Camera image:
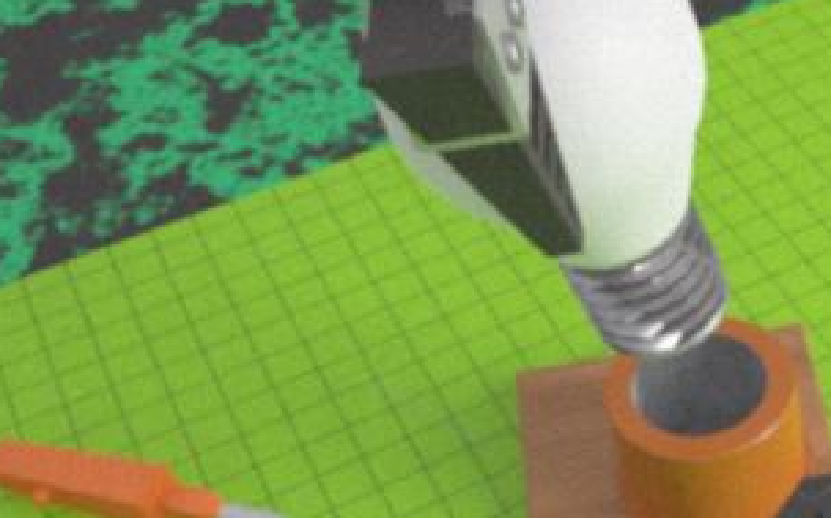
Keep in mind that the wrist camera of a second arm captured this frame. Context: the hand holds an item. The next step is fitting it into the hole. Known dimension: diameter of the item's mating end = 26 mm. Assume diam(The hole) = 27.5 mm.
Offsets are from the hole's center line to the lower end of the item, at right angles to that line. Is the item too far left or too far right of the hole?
left

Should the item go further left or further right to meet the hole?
right

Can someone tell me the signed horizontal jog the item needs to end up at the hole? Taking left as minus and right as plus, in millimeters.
+4 mm

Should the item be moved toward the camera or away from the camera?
away from the camera

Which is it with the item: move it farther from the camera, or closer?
Move it farther from the camera, 4 mm.

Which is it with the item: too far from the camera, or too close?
Too close to the camera, 4 mm.

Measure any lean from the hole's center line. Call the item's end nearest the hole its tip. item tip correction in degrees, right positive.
-11

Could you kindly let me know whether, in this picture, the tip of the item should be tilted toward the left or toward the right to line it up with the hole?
The tip should be tilted toward the left.

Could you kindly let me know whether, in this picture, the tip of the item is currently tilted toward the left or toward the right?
The tip is tilted toward the right.
